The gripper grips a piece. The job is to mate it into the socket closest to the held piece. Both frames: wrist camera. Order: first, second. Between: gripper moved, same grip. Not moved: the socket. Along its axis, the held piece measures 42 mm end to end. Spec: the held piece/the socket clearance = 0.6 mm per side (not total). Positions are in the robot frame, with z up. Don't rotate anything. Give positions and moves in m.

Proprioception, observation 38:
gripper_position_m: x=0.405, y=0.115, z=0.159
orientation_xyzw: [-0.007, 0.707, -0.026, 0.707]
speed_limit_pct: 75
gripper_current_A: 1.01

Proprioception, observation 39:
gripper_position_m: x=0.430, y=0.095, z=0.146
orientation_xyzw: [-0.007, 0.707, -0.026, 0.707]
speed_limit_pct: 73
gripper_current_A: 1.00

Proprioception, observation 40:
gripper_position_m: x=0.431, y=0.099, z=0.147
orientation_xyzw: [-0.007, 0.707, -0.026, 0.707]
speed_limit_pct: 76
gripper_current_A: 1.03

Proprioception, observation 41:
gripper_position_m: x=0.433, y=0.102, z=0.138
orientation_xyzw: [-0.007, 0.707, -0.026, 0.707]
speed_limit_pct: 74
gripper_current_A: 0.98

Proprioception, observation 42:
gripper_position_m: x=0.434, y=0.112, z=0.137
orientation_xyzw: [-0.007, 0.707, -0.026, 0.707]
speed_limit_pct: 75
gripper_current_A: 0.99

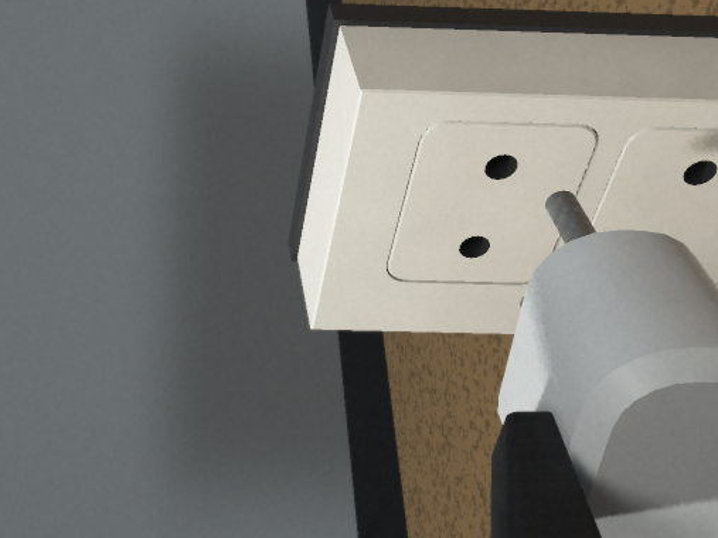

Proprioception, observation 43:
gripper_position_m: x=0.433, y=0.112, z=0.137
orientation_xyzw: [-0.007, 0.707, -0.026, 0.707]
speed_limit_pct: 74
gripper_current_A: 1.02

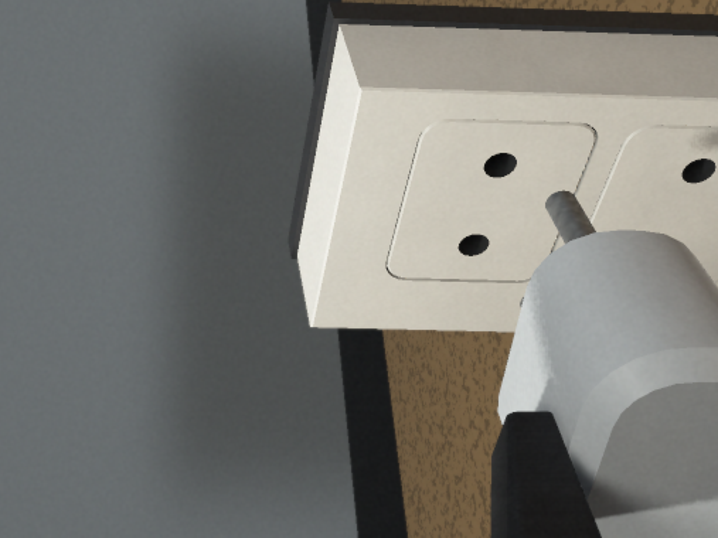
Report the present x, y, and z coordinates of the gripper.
x=0.433, y=0.112, z=0.137
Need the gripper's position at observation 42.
x=0.434, y=0.112, z=0.137
